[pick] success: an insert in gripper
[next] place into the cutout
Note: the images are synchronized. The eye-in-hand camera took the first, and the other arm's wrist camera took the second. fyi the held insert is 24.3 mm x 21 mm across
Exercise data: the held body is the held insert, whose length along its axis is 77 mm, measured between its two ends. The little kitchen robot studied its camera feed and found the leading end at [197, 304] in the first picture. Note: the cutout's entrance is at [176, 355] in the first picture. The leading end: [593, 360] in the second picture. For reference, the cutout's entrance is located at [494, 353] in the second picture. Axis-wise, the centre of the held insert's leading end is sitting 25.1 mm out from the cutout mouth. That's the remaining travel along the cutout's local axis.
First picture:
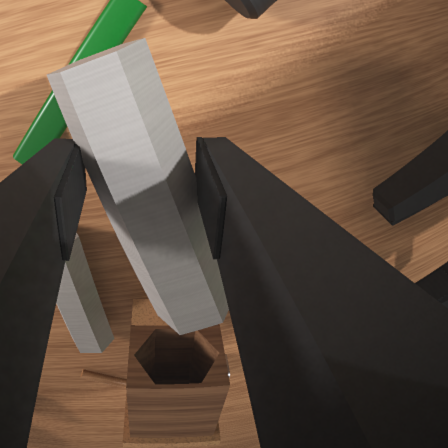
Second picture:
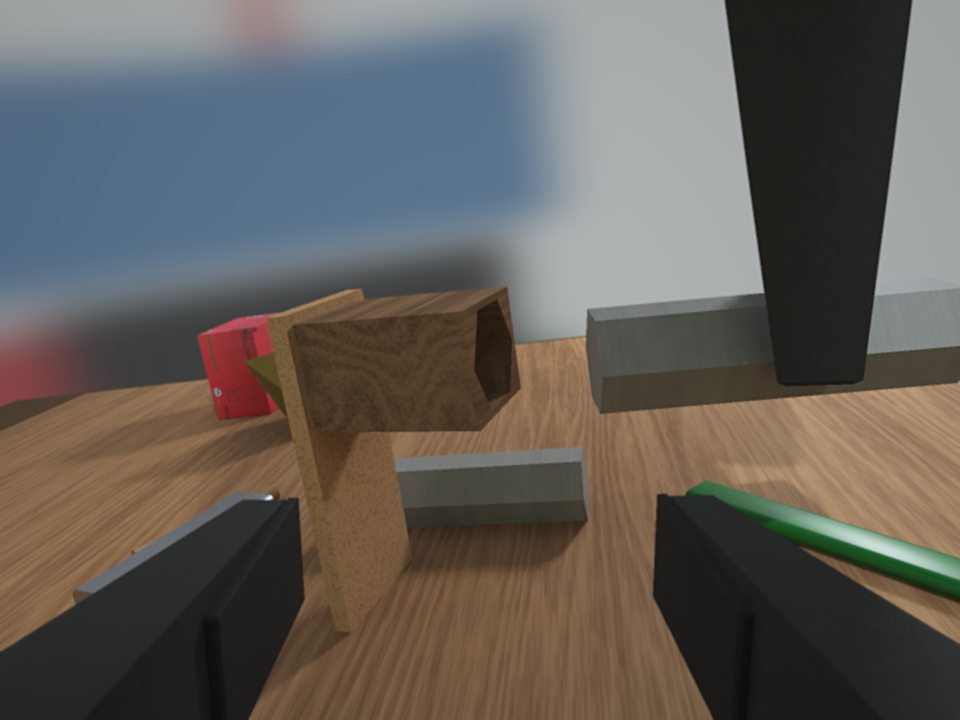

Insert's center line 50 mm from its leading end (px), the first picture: [136, 162]
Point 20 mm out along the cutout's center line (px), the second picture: [575, 349]
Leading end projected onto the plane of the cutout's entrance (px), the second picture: [489, 365]
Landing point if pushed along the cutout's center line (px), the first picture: [191, 351]
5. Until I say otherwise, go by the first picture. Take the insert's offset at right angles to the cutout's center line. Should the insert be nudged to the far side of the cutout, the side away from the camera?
No
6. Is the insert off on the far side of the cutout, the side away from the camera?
Yes
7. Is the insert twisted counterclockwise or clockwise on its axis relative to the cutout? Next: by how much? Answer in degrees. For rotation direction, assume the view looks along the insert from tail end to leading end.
Counterclockwise, 2°
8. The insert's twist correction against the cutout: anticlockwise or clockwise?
The twist correction is clockwise.
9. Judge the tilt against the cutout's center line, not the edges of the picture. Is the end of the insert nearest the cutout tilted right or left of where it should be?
right
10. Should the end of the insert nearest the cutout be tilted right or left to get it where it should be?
left
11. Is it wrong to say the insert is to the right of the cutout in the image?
No
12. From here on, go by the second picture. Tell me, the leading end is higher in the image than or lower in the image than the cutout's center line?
Lower
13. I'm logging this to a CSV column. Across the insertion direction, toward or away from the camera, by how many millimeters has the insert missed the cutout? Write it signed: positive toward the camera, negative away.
4.2
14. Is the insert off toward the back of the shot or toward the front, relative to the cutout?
Toward the front
